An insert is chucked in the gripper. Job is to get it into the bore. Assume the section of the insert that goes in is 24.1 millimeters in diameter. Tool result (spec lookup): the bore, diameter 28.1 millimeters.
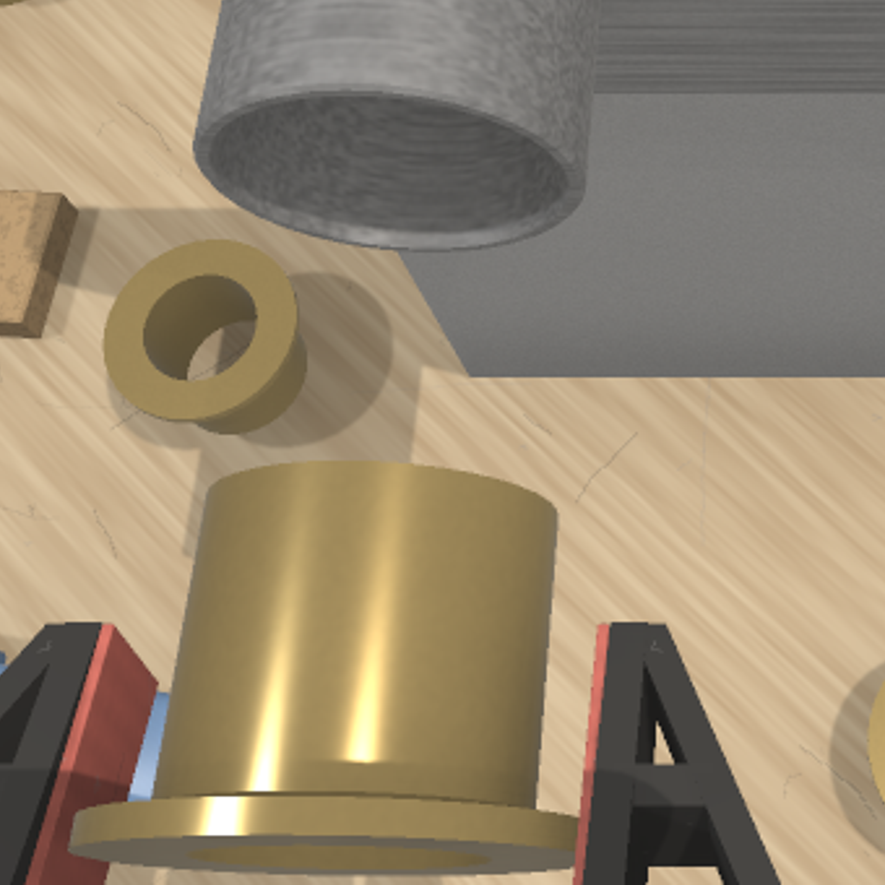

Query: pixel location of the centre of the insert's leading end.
(386,509)

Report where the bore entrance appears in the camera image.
(393,179)

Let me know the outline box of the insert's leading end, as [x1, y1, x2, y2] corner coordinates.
[207, 460, 558, 550]

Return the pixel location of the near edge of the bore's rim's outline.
(402,99)

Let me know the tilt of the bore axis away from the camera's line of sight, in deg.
65°

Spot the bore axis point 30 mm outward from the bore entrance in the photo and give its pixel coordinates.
(340,559)

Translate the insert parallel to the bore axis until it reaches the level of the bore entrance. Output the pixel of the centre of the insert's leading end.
(430,161)

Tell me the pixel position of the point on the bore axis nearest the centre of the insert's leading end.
(345,521)

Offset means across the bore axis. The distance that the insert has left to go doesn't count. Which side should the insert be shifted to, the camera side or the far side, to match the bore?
The far side, 4.0 mm.

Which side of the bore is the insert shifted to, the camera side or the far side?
The camera side, 4.0 mm.

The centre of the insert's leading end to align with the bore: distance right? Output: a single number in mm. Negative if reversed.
-2.7

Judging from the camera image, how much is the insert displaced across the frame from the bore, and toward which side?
2.7 mm toward the right
